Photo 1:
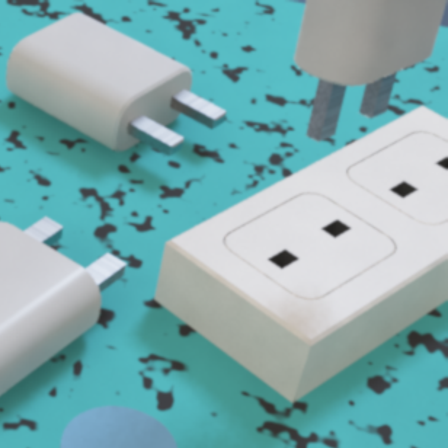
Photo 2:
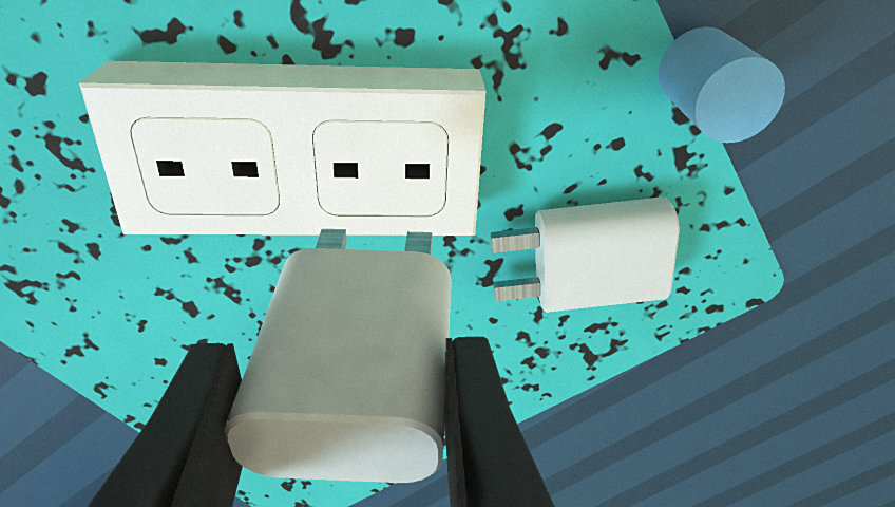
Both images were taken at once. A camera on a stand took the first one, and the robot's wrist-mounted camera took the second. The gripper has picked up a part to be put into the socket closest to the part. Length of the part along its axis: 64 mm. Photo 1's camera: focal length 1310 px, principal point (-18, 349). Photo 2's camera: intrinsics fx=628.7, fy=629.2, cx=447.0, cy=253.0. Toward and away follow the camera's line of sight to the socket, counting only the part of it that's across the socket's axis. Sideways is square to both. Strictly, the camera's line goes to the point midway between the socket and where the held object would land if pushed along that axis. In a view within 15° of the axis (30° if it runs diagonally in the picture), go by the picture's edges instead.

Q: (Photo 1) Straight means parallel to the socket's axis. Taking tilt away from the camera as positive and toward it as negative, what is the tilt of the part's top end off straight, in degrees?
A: +7°
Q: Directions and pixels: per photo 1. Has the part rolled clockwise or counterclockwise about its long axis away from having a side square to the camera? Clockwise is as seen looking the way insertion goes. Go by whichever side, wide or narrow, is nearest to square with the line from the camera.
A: clockwise
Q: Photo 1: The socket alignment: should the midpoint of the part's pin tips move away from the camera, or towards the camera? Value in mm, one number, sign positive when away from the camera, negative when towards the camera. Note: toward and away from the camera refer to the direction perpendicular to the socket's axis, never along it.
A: 0.2
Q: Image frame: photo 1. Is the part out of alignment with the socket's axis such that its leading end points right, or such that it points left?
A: right
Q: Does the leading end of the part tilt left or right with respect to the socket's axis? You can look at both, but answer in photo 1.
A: right
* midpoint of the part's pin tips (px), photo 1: (346, 125)
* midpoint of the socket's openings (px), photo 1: (310, 243)
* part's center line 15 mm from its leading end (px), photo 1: (360, 68)
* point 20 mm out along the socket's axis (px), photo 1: (328, 182)
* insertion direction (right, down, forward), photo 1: [-0.06, 0.72, 0.69]
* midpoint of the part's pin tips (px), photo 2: (377, 235)
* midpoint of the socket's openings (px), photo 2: (381, 170)
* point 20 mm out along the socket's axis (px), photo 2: (379, 202)
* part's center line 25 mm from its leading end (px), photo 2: (363, 302)
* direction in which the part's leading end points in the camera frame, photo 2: [0.04, -0.63, 0.77]
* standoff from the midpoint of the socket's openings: 37.6 mm
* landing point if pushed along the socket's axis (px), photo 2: (381, 169)
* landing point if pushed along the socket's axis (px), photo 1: (311, 244)
